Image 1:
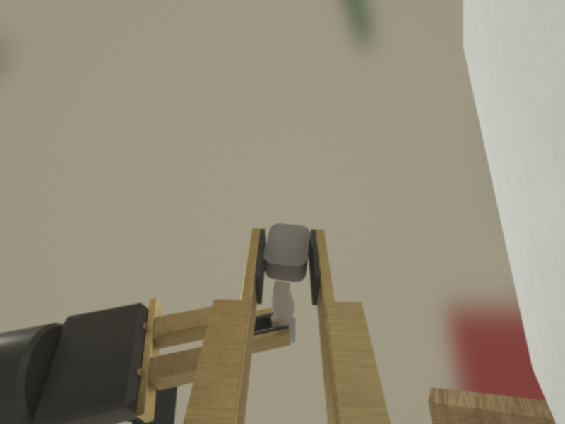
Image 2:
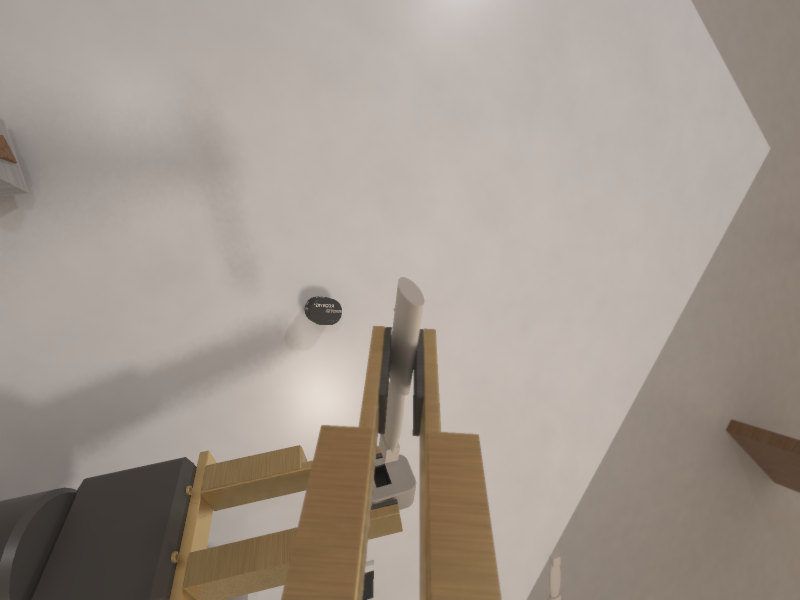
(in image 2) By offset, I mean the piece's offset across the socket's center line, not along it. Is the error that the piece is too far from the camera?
No
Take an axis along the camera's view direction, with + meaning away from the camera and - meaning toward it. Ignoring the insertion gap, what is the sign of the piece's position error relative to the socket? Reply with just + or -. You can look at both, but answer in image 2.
-
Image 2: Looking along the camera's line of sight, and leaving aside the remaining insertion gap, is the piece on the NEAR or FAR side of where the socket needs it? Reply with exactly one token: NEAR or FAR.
NEAR
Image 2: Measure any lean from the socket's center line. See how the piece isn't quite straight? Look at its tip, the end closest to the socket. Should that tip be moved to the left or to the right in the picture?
Right
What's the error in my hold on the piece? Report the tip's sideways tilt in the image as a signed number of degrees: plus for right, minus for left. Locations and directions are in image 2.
-2°
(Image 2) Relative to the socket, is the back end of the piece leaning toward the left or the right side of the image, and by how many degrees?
Toward the right side, 2 degrees
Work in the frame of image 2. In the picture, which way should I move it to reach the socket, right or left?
left
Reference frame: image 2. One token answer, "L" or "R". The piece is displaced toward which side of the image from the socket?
R
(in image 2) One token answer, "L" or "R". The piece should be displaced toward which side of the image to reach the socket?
L
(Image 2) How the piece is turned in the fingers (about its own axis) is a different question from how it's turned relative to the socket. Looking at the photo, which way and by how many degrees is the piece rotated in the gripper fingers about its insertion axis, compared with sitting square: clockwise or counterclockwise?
counterclockwise, 21°
